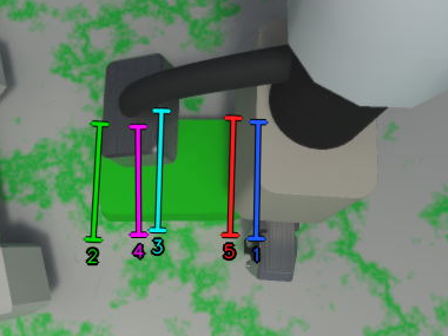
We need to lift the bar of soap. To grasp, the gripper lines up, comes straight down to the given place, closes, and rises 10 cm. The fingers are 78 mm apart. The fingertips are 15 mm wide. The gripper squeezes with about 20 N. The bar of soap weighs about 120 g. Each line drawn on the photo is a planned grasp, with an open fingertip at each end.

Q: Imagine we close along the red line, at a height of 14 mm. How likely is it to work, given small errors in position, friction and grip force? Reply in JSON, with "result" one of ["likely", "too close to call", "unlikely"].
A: {"result": "likely"}
